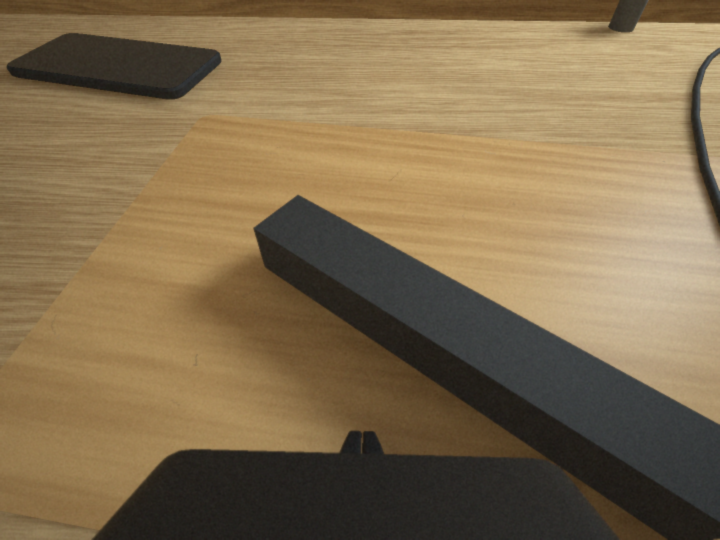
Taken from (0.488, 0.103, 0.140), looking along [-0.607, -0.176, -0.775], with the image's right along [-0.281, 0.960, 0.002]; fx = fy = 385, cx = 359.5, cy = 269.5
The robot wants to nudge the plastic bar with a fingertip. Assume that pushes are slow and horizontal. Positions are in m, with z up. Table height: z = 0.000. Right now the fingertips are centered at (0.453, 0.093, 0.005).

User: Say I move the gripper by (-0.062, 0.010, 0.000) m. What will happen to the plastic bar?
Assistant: It slides, and turns clockwise by about 20° (seen from above).

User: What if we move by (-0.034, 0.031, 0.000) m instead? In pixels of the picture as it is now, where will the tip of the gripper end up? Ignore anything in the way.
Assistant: (467, 373)

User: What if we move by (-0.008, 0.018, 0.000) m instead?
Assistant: (421, 434)

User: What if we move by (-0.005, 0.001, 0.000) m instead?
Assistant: (369, 426)
